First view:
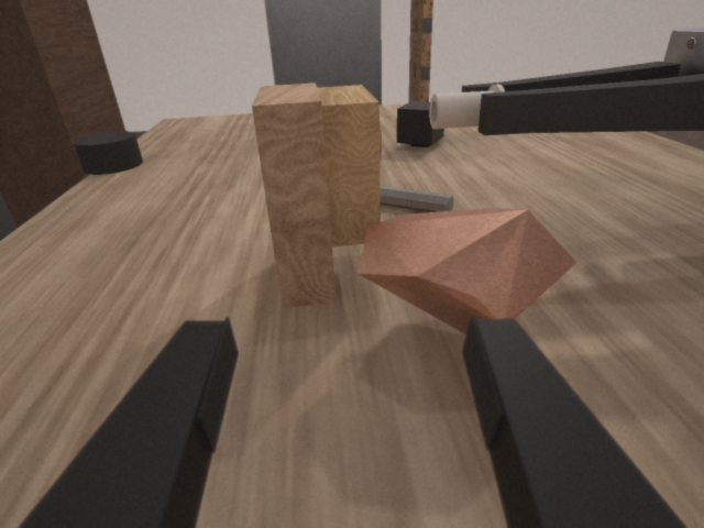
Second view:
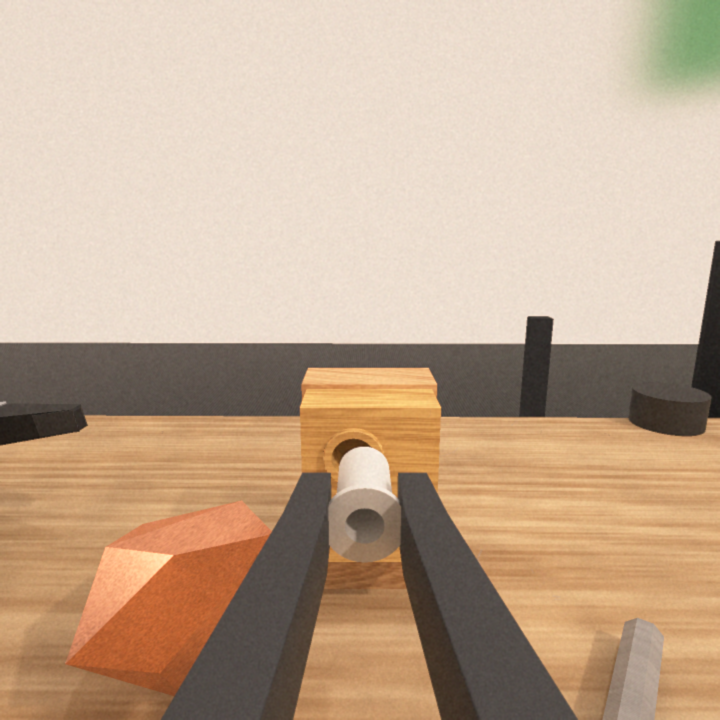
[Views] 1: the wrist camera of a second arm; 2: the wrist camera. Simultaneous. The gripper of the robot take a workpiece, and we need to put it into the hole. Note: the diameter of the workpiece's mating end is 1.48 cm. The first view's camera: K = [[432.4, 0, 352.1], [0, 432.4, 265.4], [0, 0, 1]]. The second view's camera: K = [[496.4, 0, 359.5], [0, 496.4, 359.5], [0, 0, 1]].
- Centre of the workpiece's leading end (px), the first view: (434,111)
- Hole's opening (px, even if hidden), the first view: (377,137)
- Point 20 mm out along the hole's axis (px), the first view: (421,134)
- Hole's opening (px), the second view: (353,459)
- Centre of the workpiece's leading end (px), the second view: (364,470)
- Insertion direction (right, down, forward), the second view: [0.00, -0.23, 0.97]
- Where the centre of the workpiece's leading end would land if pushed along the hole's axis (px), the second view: (363,436)
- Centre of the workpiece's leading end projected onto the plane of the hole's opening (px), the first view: (376,115)
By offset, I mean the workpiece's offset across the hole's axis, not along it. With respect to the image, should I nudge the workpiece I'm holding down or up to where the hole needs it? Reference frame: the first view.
down
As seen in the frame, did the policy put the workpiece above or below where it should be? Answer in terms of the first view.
Above
